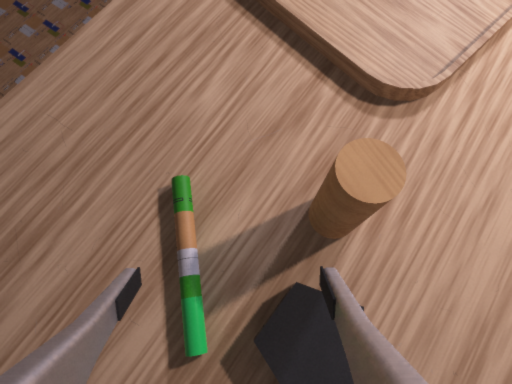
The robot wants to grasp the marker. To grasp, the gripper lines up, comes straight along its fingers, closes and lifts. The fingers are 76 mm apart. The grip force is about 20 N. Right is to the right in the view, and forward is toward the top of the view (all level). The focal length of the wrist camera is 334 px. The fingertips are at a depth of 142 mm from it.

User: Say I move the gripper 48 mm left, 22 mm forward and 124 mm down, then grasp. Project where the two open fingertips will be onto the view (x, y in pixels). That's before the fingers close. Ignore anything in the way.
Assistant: [133, 261] and [228, 261]

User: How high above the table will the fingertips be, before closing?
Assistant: 9 mm

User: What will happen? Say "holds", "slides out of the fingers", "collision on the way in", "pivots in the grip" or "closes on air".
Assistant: holds

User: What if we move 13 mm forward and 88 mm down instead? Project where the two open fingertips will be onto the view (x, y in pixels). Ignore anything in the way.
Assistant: [184, 268] and [294, 268]

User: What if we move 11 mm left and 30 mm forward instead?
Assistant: [125, 207] and [292, 207]

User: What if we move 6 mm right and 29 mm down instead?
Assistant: [172, 281] and [321, 280]

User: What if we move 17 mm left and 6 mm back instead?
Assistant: [98, 289] and [279, 288]
